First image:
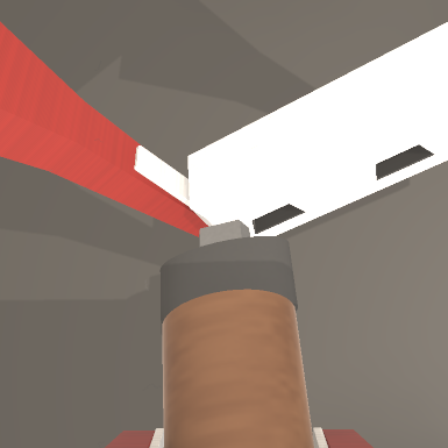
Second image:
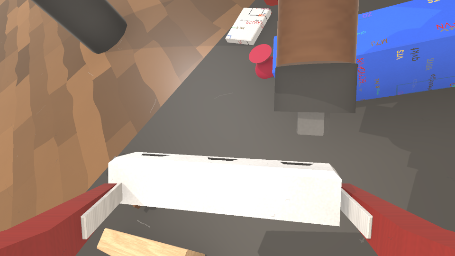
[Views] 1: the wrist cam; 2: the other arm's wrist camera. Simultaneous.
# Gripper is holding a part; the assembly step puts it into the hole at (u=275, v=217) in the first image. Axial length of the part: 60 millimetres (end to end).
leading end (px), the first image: [221, 228]
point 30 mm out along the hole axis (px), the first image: [292, 350]
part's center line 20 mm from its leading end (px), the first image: [229, 326]
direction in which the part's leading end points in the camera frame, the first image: [-0.09, -0.83, 0.55]
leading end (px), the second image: [311, 134]
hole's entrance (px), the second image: [296, 163]
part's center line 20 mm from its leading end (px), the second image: [314, 62]
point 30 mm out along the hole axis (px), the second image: [299, 73]
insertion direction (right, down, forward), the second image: [-0.02, 1.00, 0.06]
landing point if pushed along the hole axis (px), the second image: [309, 173]
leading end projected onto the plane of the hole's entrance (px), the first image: [218, 181]
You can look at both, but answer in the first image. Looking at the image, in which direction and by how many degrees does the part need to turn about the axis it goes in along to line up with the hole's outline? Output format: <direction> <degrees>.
counterclockwise 16
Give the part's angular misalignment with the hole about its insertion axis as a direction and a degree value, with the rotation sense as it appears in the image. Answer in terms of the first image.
clockwise 16 deg
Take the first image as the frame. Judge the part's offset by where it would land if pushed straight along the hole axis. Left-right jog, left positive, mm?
-9.9 mm
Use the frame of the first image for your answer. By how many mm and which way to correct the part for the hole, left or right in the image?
9.9 mm right
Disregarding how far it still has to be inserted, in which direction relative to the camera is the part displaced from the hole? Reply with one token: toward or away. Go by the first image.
toward
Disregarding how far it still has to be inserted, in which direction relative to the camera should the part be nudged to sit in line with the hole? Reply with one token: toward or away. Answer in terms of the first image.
away
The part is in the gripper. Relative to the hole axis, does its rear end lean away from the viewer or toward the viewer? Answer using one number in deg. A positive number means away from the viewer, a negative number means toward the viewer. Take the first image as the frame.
0
